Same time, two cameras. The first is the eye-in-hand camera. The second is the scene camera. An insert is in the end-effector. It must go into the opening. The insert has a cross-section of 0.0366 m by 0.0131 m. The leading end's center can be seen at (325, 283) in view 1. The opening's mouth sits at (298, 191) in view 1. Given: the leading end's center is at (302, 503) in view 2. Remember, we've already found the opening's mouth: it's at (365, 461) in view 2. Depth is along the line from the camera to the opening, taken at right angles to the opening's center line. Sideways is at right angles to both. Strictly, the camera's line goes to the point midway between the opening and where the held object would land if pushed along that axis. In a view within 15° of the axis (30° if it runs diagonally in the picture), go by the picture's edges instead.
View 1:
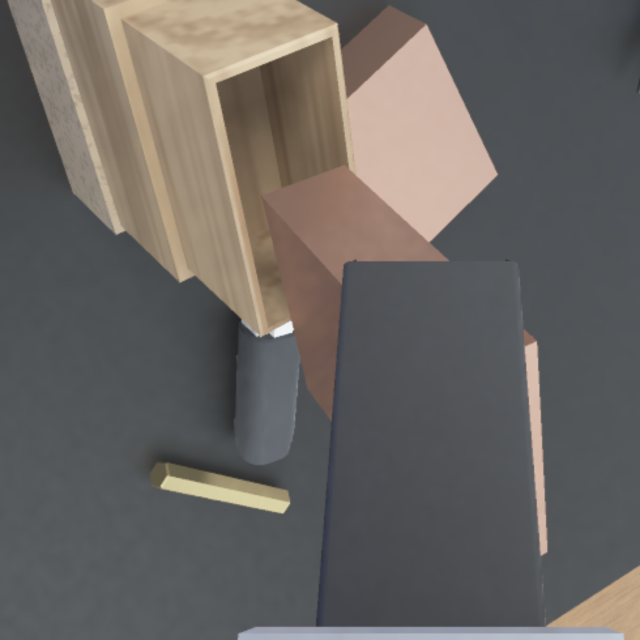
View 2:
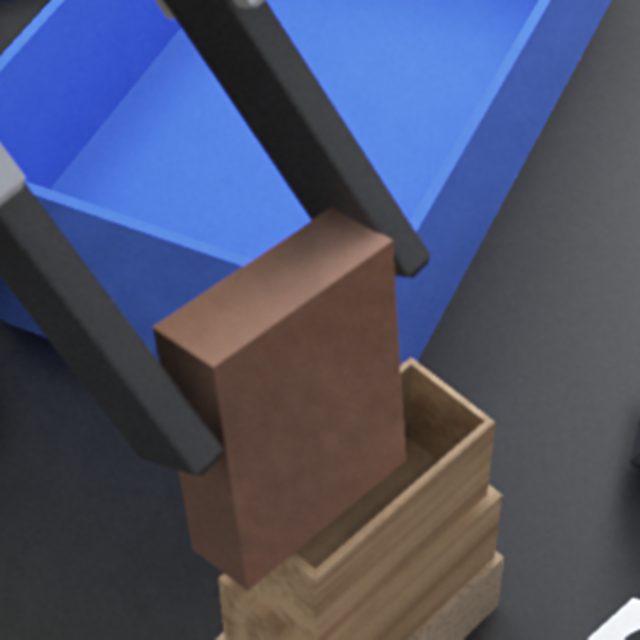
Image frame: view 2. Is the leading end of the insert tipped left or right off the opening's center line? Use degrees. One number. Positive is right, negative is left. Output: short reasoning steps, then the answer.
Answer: Leading end at (302, 503)
30 mm back along its center line: (287, 374)
If it were straight, that would be at (299, 396)
The difference has a component of 12.6 px left
At about 6.51 px/mm, that's 12.6 / 6.51 = 1.9 mm
Its tail end leans asin(1.9 / 30) = 4° that way, so its leading end points right
Final answer: 4

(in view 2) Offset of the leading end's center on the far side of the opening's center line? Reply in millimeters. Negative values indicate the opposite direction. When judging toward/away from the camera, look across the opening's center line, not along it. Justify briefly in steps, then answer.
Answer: View 2: leading end at (302, 503), opening at (365, 461)
View 1: leading end at (325, 283), opening at (298, 191)
Let g be the gap along the axis, d the offset away from view 2's camera, and s the offset to the right in view 2
s ≈ -10.7 mm
In view 2 it looks -7.0 mm out along the axis: 0.56 g + 0.83 d + 0.03 s = -7.0
In view 1 it looks 11.5 mm out along the axis: 0.67 g - 0.73 d - 0.13 s = 11.5
Solving: g = 3.6 mm, d = -10.5 mm
Final answer: -10.5

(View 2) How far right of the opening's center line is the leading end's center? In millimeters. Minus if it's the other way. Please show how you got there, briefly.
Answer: Leading end at (302, 503), opening at (365, 461)
Gap along the axis ≈ 3.5 mm
Pushed straight in, it lands at (302, 515)
Its miss has a component of 63.2 px left
Scale that way ≈ 5.89 px/mm
Offset = 63.2 / 5.89 = 10.7 mm
Final answer: -10.7

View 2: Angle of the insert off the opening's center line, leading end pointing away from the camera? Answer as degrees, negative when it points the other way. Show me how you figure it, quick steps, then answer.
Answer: Leading end at (302, 503)
30 mm back along its center line: (287, 374)
If it were straight, that would be at (299, 396)
The difference has a component of 23.4 px farther from the camera
At about 5.17 px/mm, that's 23.4 / 5.17 = 4.5 mm
Its tail end leans asin(4.5 / 30) = 9° that way, so its leading end points closer to the camera
Final answer: -9

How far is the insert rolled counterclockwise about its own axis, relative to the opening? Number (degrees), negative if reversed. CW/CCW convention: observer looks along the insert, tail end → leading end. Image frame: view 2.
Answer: 1
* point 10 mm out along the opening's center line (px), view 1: (337, 221)
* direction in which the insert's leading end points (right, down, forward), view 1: [-0.49, -0.52, 0.70]
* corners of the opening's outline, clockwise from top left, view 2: (239, 504), (411, 364), (485, 421), (315, 569)
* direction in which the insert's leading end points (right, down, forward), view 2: [0.00, 0.79, 0.62]
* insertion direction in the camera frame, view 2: [-0.08, 0.69, 0.72]
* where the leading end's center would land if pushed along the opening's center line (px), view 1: (312, 273)

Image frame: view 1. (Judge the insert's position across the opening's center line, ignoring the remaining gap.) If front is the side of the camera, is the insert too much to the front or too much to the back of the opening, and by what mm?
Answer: Too much to the back, 12.6 mm.

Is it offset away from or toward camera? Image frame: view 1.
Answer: Away

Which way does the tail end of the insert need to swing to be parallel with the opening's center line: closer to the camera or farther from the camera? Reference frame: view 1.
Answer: farther

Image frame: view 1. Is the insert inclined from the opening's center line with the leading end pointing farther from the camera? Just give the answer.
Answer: yes
